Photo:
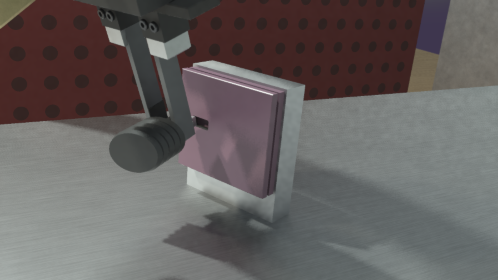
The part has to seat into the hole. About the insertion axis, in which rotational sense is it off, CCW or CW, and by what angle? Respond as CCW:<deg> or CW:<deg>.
CCW:12
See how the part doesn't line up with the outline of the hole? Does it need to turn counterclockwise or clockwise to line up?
clockwise
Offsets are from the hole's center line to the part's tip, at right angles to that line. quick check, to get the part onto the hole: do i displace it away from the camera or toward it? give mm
toward the camera, 2.6 mm
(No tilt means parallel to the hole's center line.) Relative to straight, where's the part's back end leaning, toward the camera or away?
It's leaning toward the camera.
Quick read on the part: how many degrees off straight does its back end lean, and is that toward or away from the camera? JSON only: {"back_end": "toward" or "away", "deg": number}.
{"back_end": "toward", "deg": 11}
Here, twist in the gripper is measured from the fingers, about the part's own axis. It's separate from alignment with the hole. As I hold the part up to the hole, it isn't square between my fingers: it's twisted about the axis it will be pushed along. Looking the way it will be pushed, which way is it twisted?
Counterclockwise
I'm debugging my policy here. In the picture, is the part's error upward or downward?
Upward
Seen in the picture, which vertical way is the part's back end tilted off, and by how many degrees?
Down, 10°
